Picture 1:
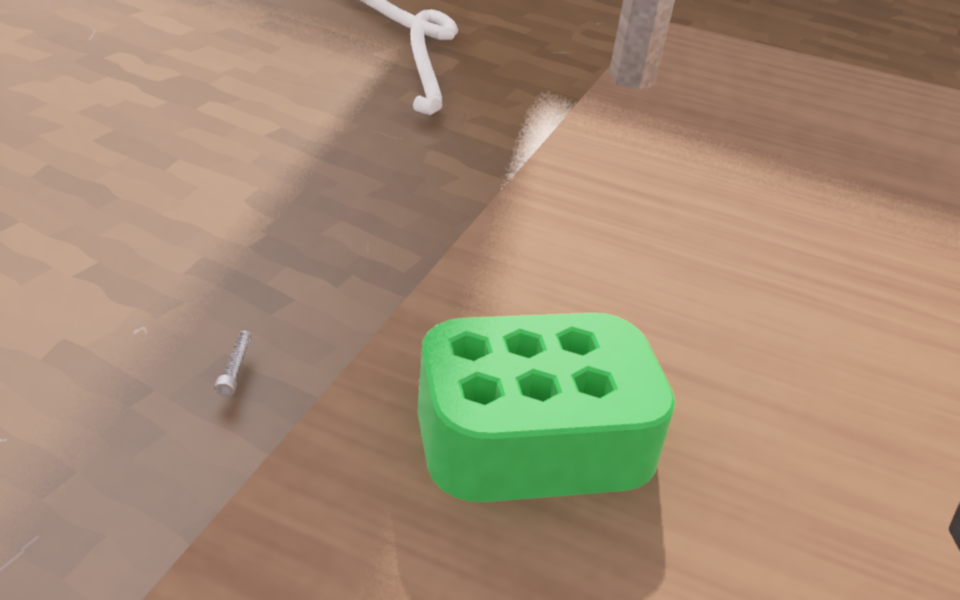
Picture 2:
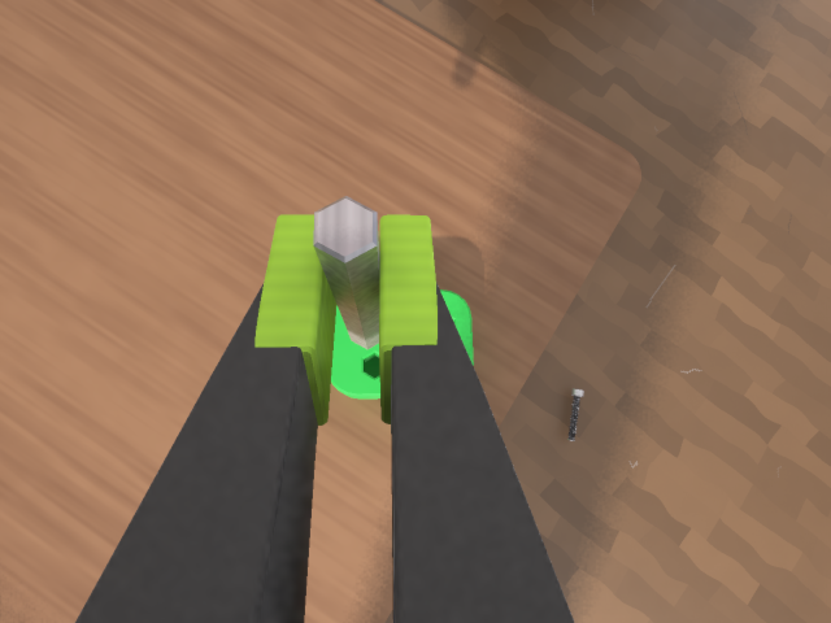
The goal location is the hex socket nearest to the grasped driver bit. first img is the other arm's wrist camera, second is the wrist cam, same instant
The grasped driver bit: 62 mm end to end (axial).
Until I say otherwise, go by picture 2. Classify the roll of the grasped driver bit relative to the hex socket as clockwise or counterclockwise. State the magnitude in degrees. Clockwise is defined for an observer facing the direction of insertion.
0°
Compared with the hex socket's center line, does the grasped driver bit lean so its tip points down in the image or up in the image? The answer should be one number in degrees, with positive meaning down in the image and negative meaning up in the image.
1
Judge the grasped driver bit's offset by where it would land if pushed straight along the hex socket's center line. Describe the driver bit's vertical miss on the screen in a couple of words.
Too far up
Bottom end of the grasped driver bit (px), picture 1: (631, 81)
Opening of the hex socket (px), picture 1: (577, 340)
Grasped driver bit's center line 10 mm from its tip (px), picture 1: (642, 29)
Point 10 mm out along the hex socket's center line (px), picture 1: (584, 305)
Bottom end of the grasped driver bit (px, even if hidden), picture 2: (367, 331)
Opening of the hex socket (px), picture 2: (374, 365)
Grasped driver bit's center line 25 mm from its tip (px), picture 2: (362, 305)
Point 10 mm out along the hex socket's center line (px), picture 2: (374, 361)
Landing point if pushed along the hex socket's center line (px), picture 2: (374, 363)
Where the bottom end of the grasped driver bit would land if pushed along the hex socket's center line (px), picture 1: (578, 342)
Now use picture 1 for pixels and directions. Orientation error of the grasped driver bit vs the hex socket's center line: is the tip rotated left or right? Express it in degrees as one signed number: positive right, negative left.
-1
